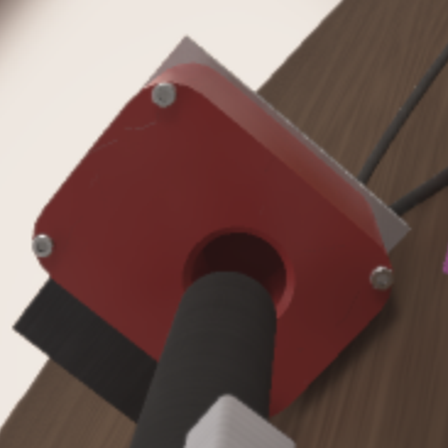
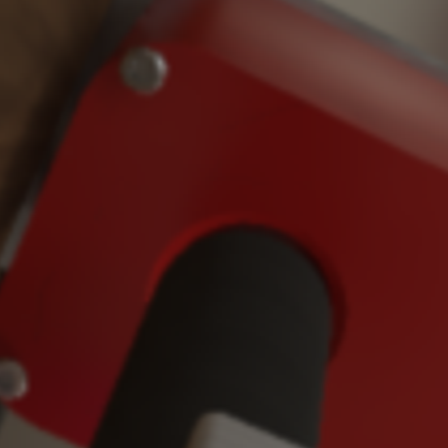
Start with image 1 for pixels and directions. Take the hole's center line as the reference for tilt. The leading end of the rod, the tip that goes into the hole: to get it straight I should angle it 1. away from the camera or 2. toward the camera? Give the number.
1
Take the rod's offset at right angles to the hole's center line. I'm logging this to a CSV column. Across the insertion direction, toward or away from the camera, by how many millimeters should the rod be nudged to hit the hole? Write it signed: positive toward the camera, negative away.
4
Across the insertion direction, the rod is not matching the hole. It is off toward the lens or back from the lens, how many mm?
Back from the lens, 4 mm.
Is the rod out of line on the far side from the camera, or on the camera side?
On the far side from the camera, 4 mm.
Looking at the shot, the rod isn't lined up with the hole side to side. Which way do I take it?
Right
